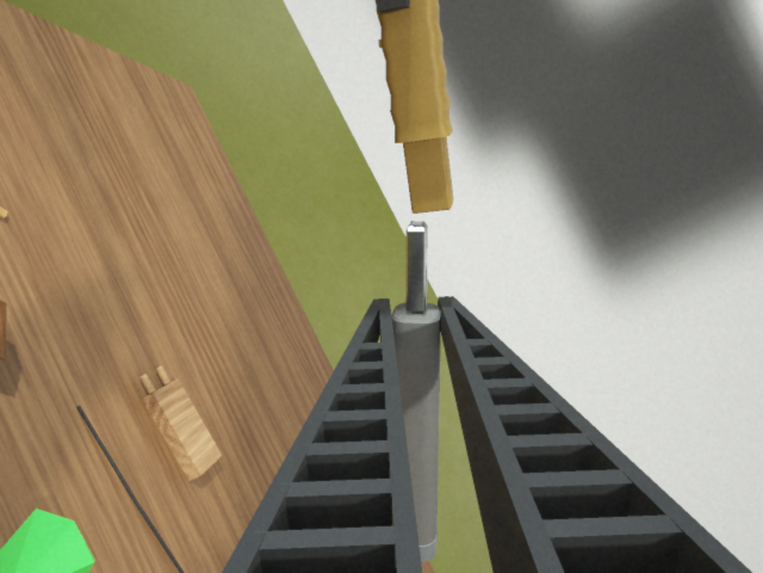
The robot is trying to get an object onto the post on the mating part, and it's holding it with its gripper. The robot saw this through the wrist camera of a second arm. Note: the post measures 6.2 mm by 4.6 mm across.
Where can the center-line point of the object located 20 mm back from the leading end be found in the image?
[422, 118]

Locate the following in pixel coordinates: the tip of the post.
[417, 222]

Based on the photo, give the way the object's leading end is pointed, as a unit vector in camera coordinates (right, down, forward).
[0.15, 0.94, 0.29]

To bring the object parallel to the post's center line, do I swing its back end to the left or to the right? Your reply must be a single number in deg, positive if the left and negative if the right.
-7.8

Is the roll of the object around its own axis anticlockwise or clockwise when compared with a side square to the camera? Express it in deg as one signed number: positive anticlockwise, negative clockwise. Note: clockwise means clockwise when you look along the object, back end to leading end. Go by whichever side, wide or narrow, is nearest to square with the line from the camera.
-6.9

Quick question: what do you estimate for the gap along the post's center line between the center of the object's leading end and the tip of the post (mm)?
3.3 mm

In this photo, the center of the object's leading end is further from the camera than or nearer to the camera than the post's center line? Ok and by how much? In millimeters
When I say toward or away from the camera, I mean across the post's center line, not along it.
further, 1.4 mm

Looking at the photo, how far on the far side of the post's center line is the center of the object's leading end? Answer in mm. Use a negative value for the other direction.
+1.4

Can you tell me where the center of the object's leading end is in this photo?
[433, 207]

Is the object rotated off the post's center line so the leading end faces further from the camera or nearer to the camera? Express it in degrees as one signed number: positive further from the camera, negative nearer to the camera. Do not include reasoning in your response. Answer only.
-0.2

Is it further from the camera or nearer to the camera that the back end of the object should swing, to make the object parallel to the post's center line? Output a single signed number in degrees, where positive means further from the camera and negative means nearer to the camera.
-0.2

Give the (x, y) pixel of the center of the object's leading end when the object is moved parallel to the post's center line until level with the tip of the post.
[433, 221]

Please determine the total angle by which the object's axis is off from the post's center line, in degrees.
7.8 deg
